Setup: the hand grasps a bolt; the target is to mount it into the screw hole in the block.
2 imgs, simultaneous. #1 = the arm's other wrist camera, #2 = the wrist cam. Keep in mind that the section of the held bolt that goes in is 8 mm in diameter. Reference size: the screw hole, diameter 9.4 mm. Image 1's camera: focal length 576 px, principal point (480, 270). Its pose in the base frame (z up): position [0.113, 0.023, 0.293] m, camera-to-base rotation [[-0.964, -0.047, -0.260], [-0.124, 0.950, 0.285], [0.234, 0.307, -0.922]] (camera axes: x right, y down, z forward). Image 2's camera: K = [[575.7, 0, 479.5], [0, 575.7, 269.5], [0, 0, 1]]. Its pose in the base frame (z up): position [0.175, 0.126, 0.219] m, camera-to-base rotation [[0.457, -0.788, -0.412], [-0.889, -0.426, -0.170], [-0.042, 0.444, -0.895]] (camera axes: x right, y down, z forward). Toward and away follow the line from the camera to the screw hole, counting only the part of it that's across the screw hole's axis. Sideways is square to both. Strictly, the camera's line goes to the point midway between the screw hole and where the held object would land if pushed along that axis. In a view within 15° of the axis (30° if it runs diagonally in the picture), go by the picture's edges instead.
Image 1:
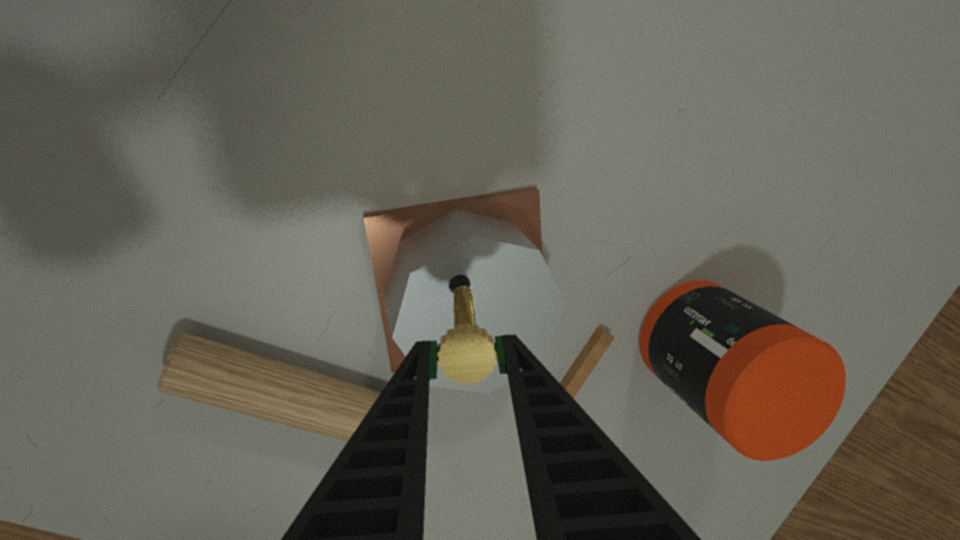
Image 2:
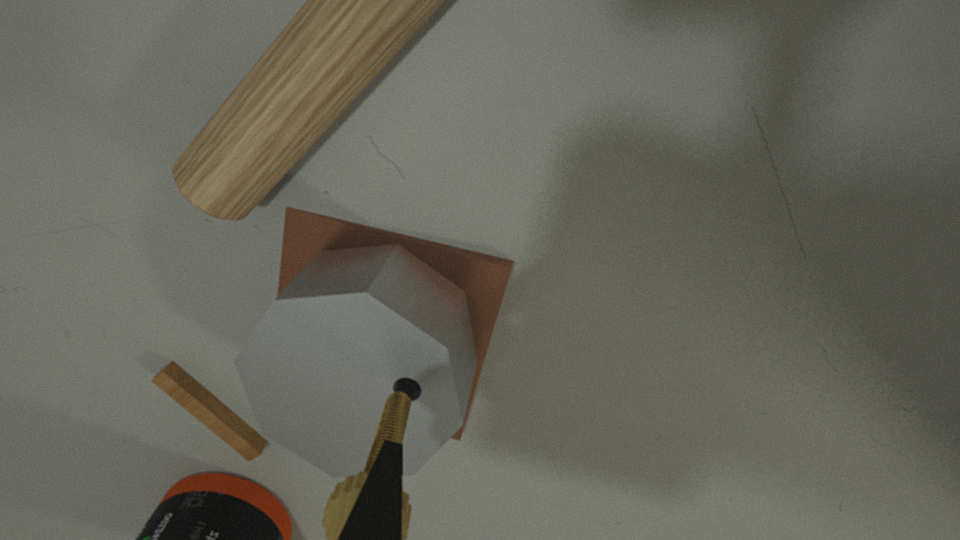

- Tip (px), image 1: (462, 294)
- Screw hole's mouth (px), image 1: (459, 284)
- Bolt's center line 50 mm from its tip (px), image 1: (466, 352)
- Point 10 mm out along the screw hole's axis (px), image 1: (464, 294)
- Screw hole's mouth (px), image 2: (407, 389)
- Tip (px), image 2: (398, 402)
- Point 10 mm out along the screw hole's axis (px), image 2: (399, 409)
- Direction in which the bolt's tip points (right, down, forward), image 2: [0.00, -0.28, 0.96]
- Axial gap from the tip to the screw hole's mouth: 7.4 mm
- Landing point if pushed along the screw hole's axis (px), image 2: (404, 388)
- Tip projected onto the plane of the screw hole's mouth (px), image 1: (459, 287)

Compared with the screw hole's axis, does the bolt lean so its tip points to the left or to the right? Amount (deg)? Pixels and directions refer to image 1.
Right, 8.5 deg

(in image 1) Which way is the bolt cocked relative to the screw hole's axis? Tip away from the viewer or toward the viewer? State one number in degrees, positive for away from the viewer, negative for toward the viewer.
7.6

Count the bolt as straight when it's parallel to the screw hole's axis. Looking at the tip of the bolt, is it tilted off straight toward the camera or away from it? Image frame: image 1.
Away

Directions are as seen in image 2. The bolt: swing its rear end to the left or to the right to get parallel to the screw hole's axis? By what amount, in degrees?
Left, 3.2 deg

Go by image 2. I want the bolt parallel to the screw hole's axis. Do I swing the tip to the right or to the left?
Right
